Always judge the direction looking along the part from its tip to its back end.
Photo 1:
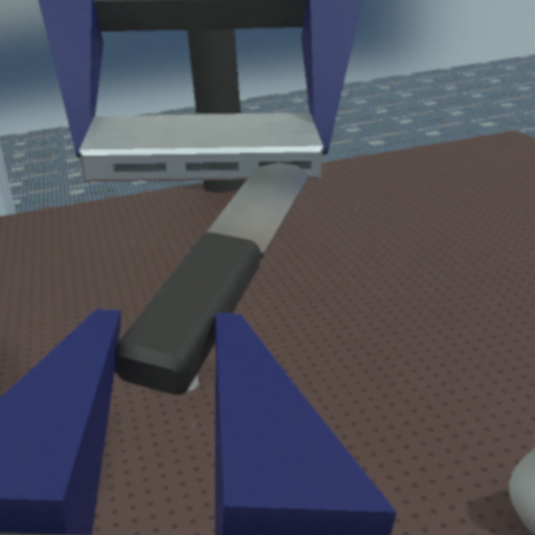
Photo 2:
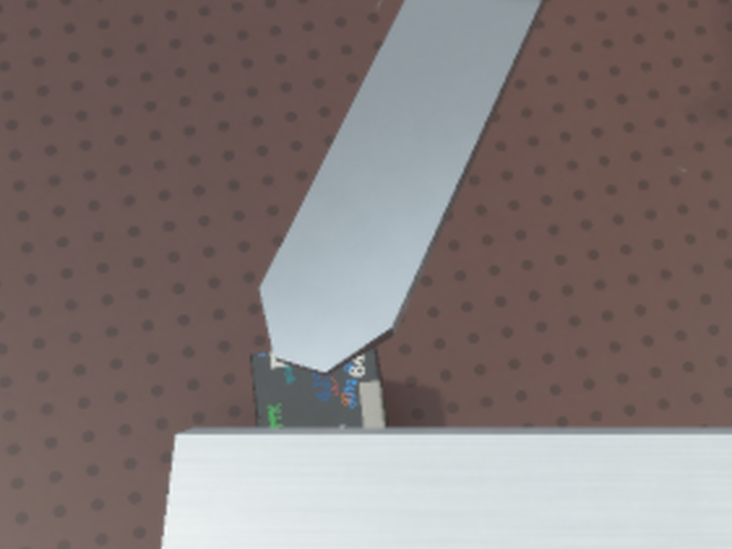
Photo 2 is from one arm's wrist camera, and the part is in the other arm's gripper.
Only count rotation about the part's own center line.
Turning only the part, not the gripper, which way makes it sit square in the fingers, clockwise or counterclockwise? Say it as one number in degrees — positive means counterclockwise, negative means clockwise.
0

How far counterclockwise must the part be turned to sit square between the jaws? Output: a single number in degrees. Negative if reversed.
0
